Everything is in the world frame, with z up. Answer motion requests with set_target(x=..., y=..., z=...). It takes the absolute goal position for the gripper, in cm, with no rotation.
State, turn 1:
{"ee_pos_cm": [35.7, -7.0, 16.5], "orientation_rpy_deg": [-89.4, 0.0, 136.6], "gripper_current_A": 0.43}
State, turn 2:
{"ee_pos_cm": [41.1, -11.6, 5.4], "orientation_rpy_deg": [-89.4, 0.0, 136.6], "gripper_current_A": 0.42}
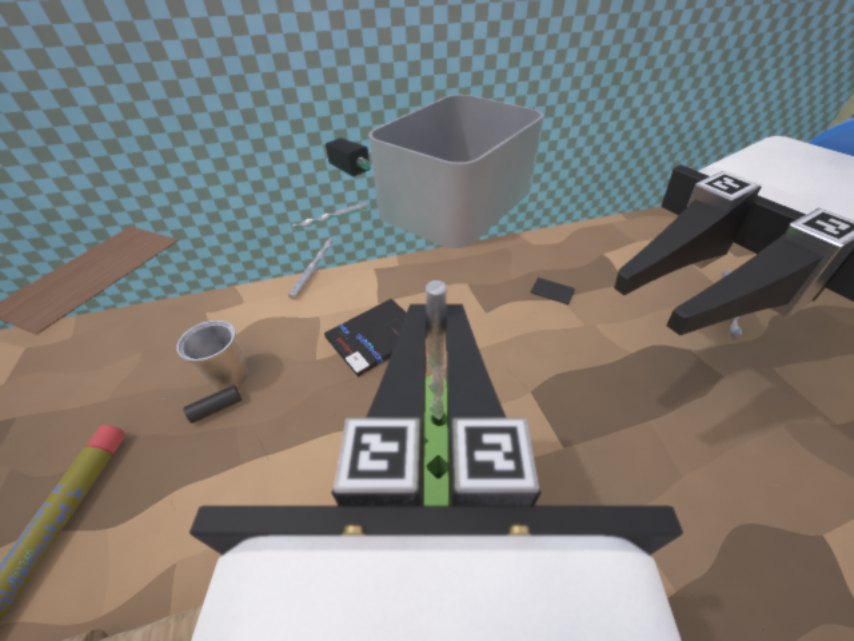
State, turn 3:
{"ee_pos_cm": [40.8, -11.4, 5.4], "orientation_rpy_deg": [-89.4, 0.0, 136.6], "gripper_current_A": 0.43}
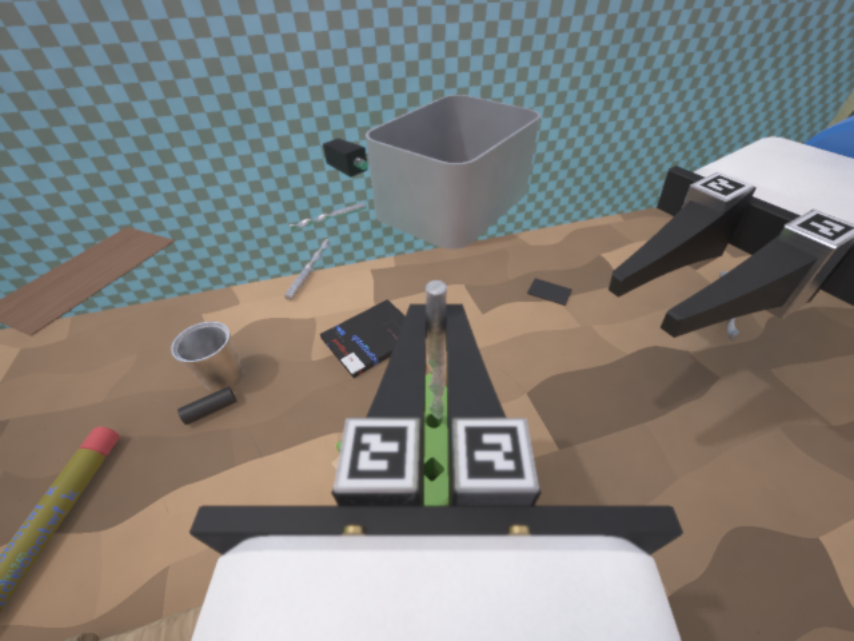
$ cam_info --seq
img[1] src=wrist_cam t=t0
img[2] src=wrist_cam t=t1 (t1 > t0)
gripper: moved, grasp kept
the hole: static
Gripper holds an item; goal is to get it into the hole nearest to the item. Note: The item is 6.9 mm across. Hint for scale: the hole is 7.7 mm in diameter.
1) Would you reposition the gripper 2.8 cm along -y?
set_target(x=40.8, y=-14.2, z=5.4)
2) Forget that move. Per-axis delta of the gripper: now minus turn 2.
[-0.3, 0.2, 0.0]
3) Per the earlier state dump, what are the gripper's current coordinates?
[40.8, -11.4, 5.4]
